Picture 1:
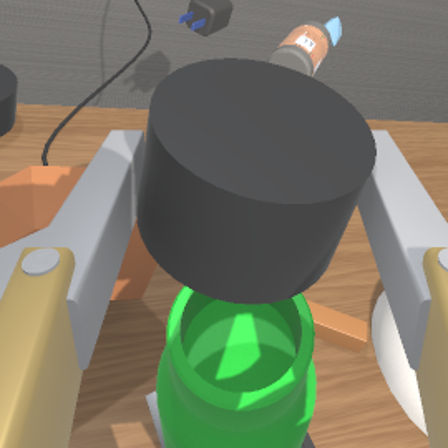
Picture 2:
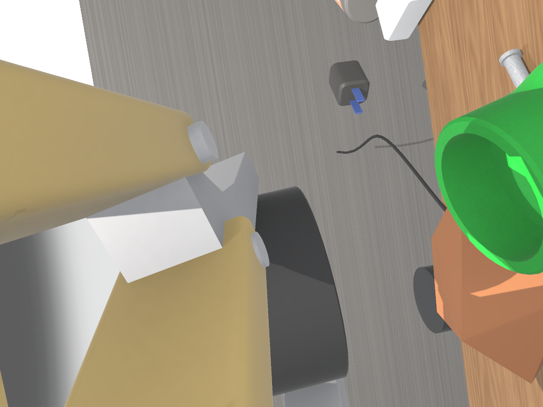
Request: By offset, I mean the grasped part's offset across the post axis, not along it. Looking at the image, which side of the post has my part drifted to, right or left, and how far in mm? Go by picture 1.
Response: Left, 2.5 mm

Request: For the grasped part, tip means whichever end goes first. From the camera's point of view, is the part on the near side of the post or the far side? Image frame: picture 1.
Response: The far side.

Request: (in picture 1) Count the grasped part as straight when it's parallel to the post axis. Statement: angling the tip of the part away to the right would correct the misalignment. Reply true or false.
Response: true

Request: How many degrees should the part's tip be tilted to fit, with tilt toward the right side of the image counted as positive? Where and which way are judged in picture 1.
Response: 9°

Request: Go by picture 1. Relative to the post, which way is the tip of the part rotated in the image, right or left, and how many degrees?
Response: Left, 9 degrees

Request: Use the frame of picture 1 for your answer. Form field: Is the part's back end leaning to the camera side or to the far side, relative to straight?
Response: The back end leans 8° to the far side.

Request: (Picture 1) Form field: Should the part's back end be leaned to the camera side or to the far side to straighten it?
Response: The back end should be leaned 8° to the camera side.
